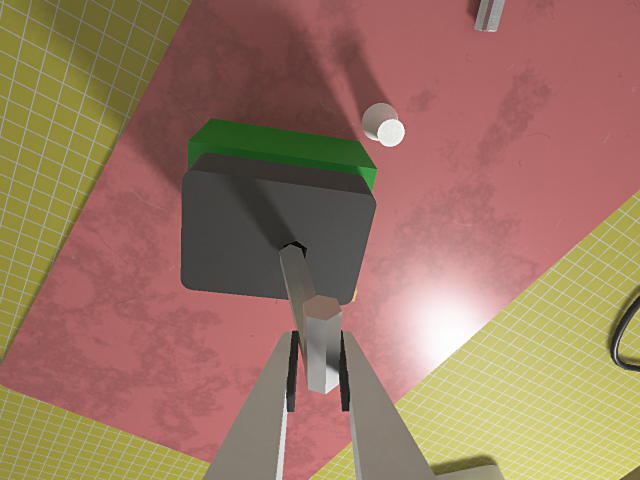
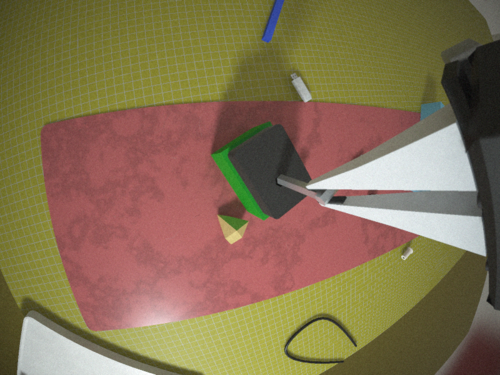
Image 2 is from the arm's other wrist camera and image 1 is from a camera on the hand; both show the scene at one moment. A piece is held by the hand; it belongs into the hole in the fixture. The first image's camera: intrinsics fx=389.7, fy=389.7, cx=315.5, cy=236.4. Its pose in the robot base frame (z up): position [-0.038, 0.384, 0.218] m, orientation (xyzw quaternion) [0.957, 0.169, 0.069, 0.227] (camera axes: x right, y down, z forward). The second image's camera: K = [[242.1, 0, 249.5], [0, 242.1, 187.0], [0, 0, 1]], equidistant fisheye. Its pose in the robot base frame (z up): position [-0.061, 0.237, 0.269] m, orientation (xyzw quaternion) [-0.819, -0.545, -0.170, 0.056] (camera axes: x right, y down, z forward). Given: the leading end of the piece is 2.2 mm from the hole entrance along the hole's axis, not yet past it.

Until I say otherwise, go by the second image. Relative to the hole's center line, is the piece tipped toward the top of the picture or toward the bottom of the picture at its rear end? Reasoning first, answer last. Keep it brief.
Leading end at (281, 179)
50 mm back along its center line: (320, 194)
If it were straight, that would be at (317, 184)
The difference has a component of 9.3 px toward the bottom of the picture
At about 1.56 px/mm, that's 9.3 / 1.56 = 6.0 mm
Its rear end leans asin(6.0 / 50) = 7° that way, so its leading end points toward the top of the picture
=> down
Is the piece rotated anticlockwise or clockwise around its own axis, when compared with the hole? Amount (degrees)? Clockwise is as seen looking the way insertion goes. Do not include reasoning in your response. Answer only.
anticlockwise, 10°
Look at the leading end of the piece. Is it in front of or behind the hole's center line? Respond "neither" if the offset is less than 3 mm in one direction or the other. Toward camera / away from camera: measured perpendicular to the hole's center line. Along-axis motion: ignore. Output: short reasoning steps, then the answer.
The second image: leading end at (281, 179), hole at (280, 181)
The first image: leading end at (290, 254), hole at (294, 252)
Let g be the gap along the axis, d the offset away from the second image's camera, and s the offset downward in the second image
s ≈ -1.4 mm
In the second image it looks 0.4 mm out along the axis: 0.46 g + 0.89 d + 0.01 s = 0.4
In the first image it looks 0.6 mm out along the axis: 0.49 g - 0.56 d + 0.67 s = 0.6
Solving: g = 2.3 mm, d = -0.7 mm
=> neither
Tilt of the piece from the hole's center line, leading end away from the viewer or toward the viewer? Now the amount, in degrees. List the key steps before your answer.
If it were straight, the piece would be seen about 28° from end-on
It's seen about 33° from end-on
Its rear end leans 33 - 28 = 5° away from the viewer, so its leading end points toward the viewer
=> toward, 5°
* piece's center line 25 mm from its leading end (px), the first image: (302, 295)
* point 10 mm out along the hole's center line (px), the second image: (286, 181)
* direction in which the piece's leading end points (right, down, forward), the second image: [-0.41, -0.22, 0.89]
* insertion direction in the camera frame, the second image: [-0.34, -0.09, 0.94]
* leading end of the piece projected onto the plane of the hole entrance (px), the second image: (279, 179)
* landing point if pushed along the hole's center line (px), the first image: (290, 251)
